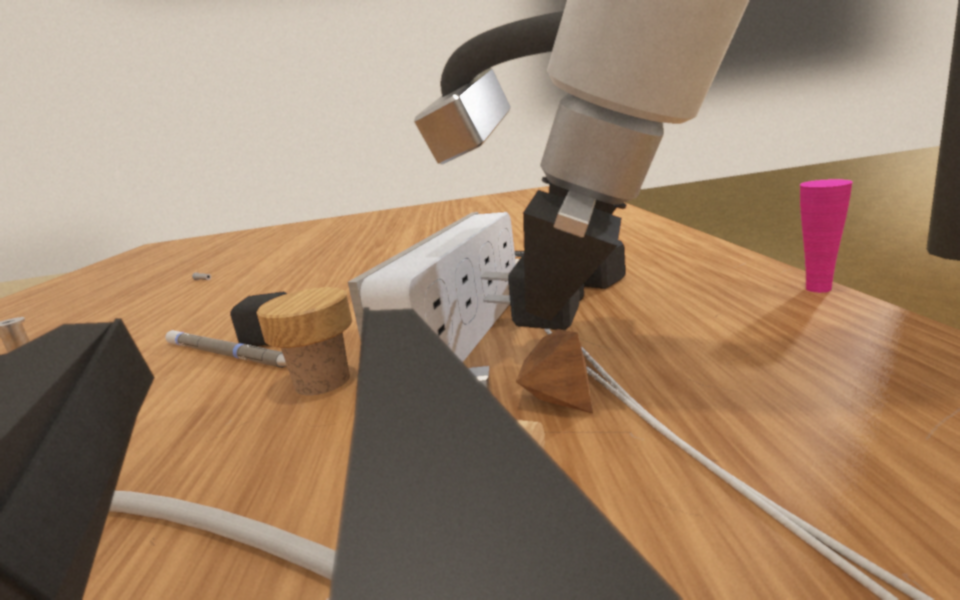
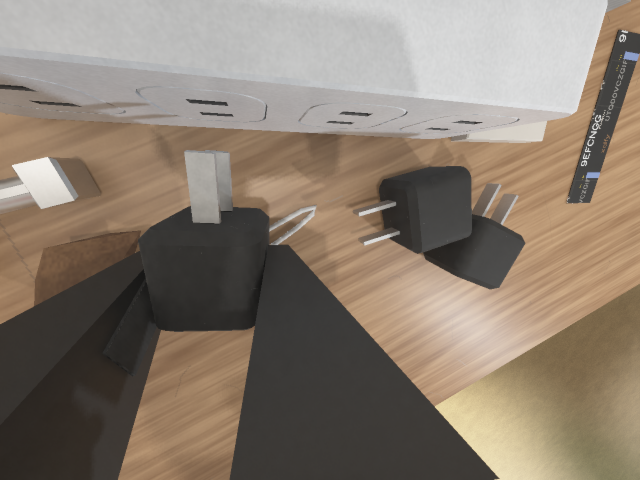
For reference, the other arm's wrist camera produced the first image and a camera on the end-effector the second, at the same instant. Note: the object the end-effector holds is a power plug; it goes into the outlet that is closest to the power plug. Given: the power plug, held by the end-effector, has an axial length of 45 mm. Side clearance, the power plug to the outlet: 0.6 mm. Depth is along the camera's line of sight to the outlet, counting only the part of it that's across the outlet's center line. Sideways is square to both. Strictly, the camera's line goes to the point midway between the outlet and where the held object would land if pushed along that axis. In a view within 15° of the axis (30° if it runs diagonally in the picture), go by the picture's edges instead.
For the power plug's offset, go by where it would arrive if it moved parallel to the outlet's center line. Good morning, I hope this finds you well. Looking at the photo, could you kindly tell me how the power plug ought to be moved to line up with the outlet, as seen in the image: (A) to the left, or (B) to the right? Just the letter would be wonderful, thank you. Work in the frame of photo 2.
B

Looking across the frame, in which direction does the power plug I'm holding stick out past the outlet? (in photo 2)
To the left.

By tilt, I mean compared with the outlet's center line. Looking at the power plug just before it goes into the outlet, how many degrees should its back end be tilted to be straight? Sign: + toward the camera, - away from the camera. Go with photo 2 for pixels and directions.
+5°

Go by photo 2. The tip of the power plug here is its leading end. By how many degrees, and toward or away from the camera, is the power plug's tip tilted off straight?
5 degrees, toward the camera.

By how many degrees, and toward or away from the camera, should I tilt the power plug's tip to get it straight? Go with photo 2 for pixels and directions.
5 degrees, away from the camera.

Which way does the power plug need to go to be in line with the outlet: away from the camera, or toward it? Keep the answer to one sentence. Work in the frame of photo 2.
It needs to go away from the camera.

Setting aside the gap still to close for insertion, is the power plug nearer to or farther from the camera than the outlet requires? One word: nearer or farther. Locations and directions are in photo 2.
nearer

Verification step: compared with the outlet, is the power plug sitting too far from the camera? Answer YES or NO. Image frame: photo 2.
NO
